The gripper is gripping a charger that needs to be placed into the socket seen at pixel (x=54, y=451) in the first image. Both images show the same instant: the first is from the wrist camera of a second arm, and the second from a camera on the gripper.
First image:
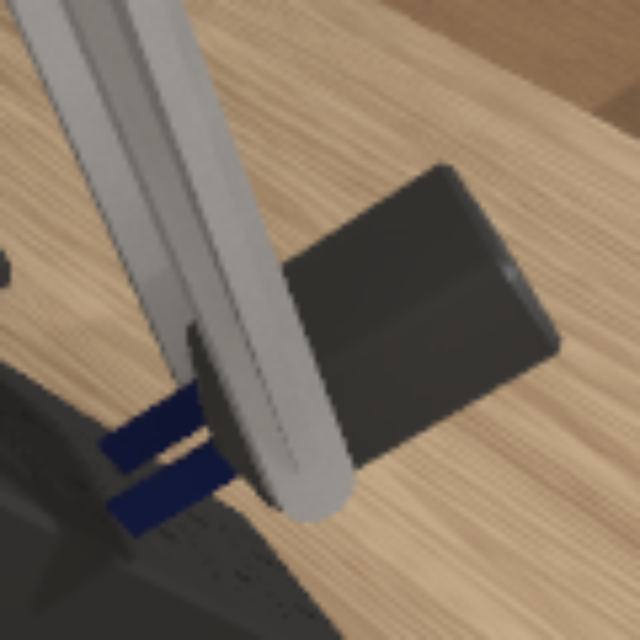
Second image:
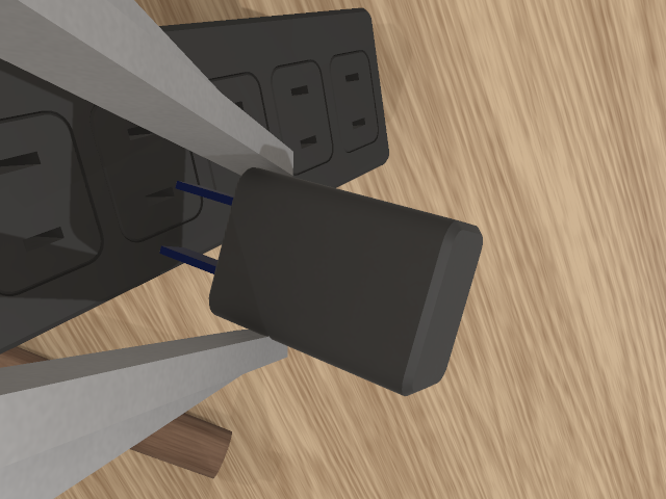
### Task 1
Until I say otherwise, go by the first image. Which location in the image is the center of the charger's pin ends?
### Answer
[114, 489]

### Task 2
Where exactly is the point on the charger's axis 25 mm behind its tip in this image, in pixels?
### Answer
[278, 389]

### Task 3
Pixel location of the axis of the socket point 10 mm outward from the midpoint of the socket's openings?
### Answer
[107, 399]

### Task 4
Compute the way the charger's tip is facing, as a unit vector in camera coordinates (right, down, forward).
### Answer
[-0.79, 0.52, 0.33]

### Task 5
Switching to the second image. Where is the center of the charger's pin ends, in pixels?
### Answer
[178, 218]

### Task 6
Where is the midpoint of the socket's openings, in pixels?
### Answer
[151, 164]

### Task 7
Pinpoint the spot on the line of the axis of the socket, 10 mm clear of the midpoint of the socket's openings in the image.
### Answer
[188, 162]

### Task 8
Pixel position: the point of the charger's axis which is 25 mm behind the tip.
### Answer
[281, 253]

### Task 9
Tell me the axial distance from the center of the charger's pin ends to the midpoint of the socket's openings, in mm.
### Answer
3.4

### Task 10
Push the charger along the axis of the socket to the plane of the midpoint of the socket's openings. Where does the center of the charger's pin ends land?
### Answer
[166, 218]

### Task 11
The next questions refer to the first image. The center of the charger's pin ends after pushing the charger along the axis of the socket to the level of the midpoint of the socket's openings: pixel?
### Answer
[95, 507]

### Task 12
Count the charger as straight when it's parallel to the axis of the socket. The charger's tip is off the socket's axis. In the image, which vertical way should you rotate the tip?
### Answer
Down

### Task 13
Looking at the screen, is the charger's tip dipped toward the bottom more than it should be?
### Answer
No

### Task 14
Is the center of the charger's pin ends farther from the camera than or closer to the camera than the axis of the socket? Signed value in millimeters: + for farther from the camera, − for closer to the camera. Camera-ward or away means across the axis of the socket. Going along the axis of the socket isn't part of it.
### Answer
-6.0

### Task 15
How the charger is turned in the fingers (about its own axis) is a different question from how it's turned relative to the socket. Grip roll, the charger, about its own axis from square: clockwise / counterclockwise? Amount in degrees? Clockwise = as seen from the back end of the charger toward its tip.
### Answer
1° counterclockwise

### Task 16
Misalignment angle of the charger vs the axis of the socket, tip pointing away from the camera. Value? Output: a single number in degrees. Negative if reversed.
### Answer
8

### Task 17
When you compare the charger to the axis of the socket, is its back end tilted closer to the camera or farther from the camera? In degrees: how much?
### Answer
8° closer

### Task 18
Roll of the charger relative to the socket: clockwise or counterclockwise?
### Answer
Clockwise

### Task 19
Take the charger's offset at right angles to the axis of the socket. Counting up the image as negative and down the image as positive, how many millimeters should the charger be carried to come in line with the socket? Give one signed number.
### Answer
-9.0 mm

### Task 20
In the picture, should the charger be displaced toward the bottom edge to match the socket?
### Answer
No
